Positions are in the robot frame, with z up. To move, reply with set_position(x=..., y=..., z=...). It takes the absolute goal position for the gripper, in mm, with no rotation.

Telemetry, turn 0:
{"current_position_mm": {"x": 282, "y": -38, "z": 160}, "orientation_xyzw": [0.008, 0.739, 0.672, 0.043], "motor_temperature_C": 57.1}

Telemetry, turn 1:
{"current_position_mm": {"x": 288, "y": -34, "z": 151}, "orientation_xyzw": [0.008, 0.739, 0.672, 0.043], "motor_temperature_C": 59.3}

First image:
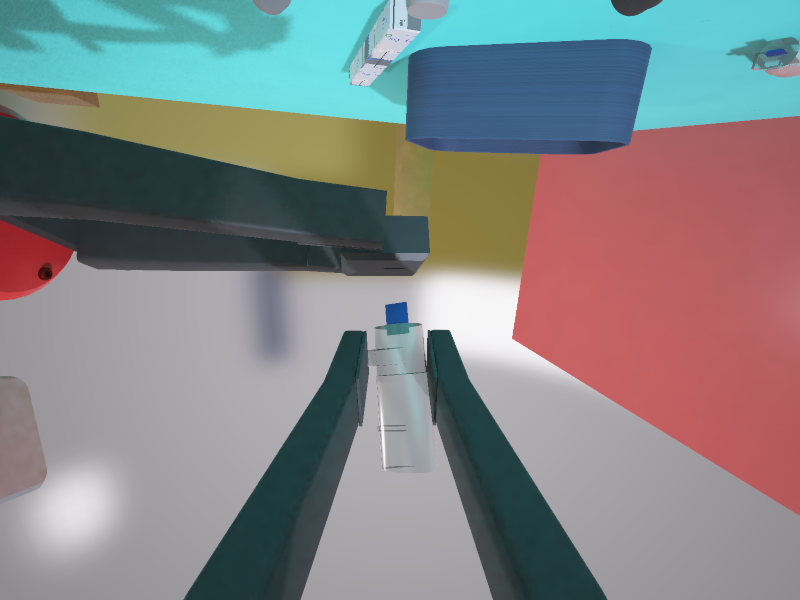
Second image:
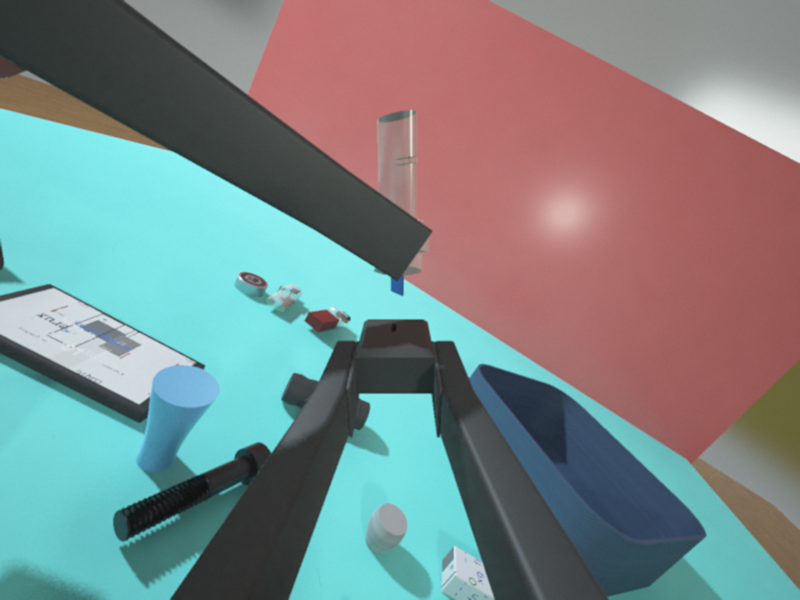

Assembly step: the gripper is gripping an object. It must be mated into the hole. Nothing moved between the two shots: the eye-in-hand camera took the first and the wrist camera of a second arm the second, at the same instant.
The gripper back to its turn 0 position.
set_position(x=282, y=-38, z=160)
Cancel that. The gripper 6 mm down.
set_position(x=288, y=-34, z=145)
